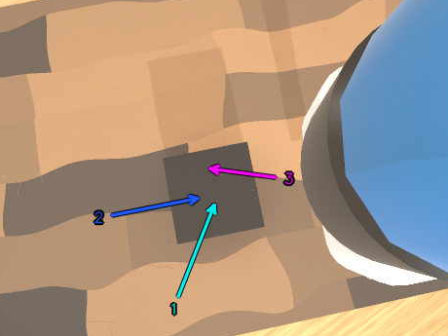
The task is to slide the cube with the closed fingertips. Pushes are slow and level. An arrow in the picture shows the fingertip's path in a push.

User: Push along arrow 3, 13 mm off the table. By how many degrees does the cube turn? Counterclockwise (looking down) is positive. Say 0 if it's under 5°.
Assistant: 35
